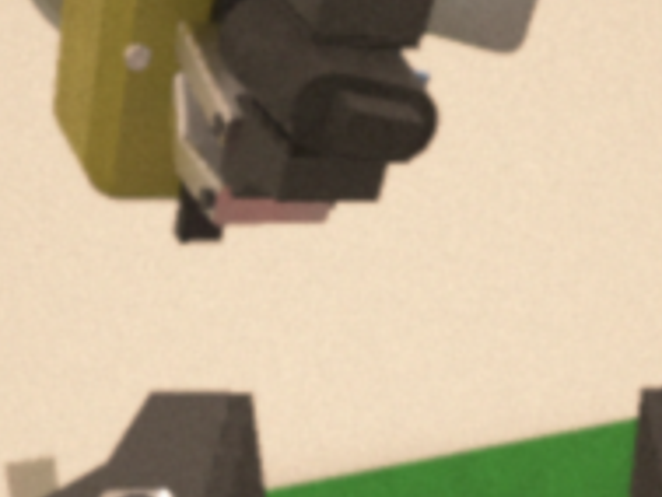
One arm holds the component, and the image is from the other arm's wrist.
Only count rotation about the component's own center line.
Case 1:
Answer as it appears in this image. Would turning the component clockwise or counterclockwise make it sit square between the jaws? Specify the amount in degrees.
counterclockwise, 6°
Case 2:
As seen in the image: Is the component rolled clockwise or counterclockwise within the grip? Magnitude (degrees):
clockwise, 6°
